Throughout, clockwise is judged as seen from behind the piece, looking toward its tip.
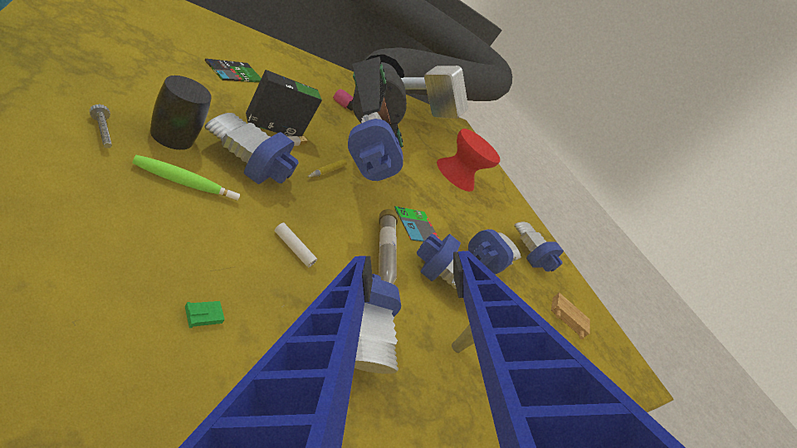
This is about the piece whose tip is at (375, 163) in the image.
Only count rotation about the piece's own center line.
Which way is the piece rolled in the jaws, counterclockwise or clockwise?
Clockwise
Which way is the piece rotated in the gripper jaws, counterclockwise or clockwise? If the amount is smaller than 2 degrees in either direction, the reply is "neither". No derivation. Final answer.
Clockwise
